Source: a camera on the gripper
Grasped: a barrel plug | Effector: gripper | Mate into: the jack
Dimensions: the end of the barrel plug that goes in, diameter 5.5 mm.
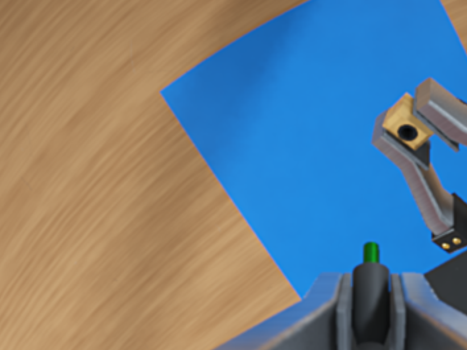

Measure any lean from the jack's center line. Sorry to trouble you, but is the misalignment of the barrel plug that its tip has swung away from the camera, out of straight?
No
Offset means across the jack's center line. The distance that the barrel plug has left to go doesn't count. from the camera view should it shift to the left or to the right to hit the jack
to the right
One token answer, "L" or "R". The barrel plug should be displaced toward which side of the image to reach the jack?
R
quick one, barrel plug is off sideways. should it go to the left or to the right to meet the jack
to the right
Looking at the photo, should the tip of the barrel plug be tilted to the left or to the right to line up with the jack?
To the right.
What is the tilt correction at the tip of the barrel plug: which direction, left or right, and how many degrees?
Right, 12.3°
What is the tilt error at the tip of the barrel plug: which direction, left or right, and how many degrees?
Left, 12.3°
